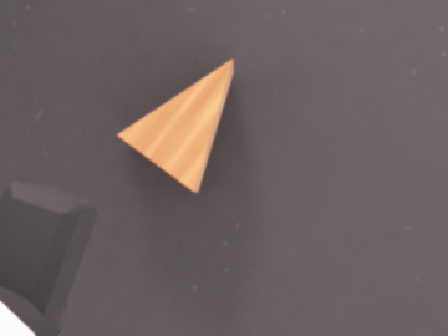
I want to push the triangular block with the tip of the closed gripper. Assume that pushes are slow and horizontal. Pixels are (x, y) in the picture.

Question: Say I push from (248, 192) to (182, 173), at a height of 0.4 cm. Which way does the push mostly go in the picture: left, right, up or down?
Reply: left

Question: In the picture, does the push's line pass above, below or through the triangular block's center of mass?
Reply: Below it

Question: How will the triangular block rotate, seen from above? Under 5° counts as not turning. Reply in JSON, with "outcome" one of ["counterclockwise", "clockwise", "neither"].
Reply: {"outcome": "clockwise"}
